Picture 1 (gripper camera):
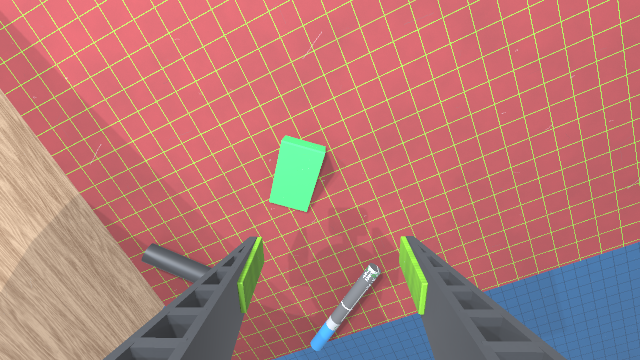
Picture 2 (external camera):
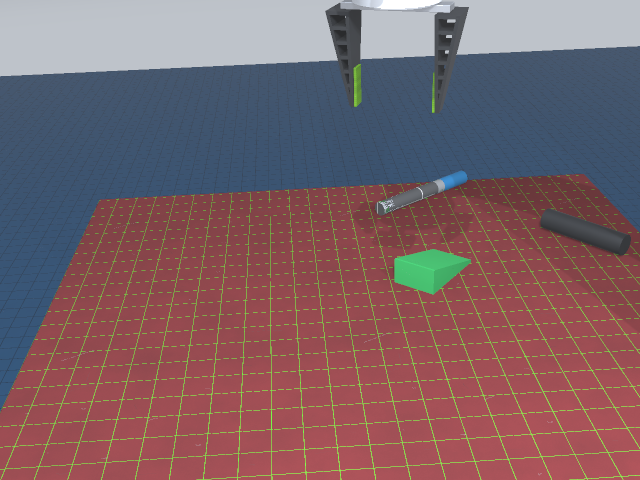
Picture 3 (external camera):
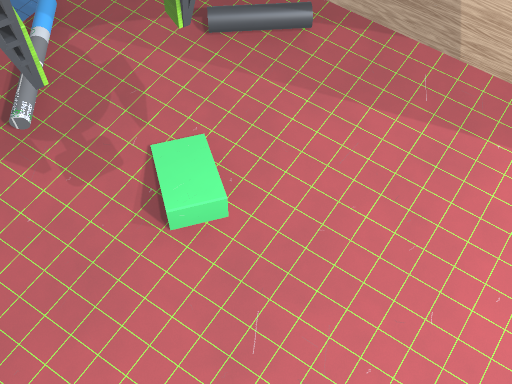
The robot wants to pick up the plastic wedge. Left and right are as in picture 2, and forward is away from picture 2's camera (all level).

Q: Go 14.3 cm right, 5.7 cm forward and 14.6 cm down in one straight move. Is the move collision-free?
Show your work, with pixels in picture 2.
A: Path of the gripper's tip: (395, 107) to (526, 222)
Height above the table: 17.2 cm to 2.5 cm
Nothing is in the way.
Answer: Yes
